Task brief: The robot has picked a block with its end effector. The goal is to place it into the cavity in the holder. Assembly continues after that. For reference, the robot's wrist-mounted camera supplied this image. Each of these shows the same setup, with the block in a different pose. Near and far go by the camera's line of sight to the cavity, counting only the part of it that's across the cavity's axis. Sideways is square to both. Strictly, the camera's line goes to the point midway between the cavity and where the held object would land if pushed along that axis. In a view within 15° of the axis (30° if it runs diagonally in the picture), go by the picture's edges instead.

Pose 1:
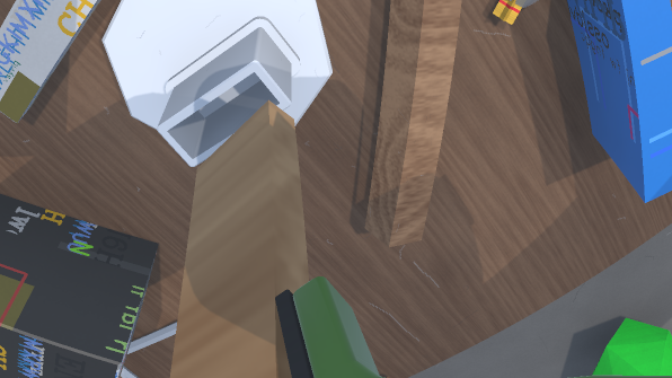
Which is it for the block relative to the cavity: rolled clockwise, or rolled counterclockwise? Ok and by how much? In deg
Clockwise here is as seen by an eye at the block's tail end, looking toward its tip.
11° counterclockwise
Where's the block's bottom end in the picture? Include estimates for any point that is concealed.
(244, 142)
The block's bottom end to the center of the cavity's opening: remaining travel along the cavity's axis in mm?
8.2 mm

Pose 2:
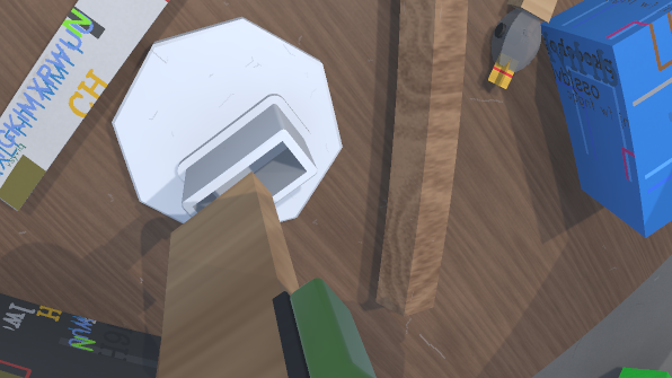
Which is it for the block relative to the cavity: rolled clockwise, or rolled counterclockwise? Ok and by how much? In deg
1° counterclockwise
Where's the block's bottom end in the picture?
(220, 212)
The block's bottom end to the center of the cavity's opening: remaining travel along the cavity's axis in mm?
1.6 mm

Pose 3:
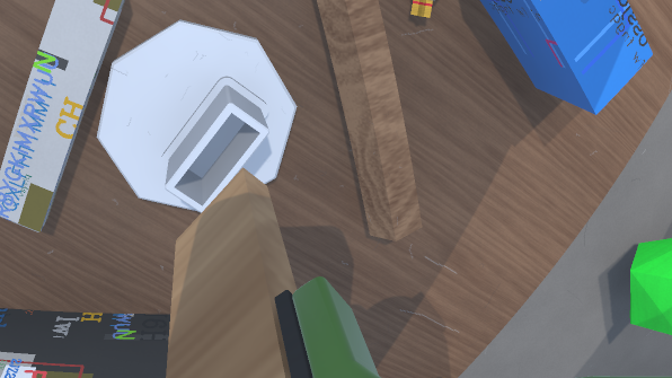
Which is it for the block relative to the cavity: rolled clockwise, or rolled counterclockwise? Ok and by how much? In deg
4° clockwise
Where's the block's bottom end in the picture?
(220, 212)
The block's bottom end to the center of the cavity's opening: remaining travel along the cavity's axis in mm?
23.5 mm

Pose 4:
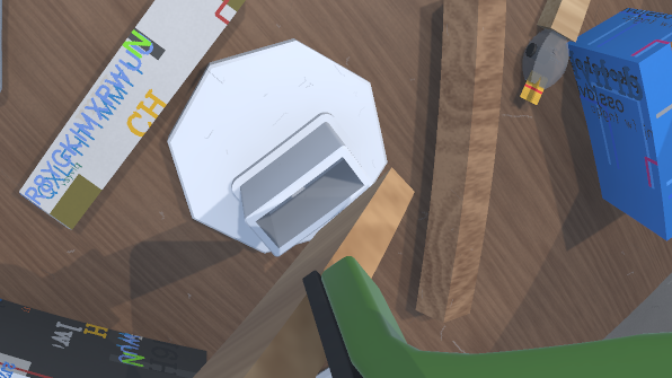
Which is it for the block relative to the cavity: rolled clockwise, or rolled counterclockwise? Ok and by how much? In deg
11° counterclockwise
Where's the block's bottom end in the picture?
(365, 211)
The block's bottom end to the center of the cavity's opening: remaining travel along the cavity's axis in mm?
12.2 mm

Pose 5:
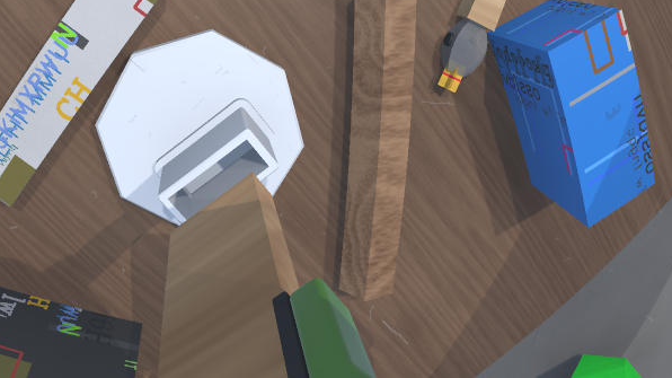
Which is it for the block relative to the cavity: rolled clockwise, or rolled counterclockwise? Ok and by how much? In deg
0°
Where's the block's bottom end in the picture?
(220, 212)
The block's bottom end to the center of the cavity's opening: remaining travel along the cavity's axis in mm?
16.7 mm

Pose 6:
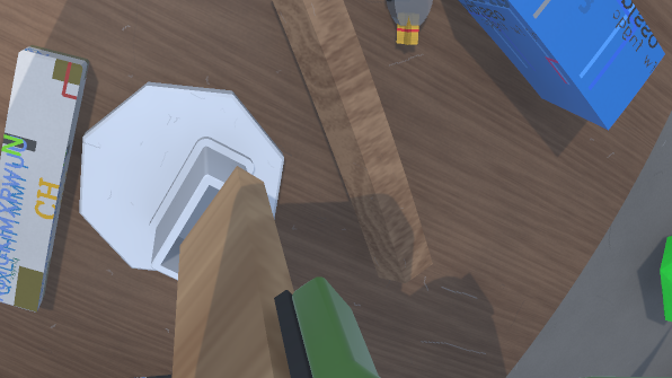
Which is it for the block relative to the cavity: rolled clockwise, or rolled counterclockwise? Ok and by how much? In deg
4° clockwise
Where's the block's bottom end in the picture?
(221, 213)
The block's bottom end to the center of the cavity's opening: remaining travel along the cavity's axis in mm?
9.7 mm

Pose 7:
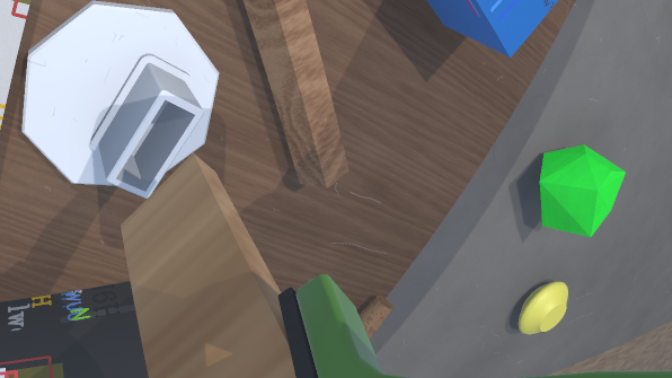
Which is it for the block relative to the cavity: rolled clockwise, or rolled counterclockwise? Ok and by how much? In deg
13° clockwise
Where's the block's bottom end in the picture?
(167, 197)
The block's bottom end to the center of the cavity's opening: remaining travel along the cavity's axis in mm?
24.7 mm

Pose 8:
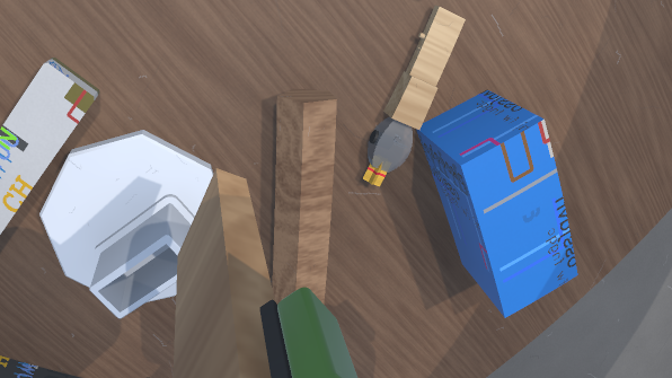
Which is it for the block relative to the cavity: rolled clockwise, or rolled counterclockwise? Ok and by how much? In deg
29° counterclockwise
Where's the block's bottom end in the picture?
(211, 216)
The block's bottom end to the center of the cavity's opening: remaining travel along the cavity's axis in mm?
20.9 mm
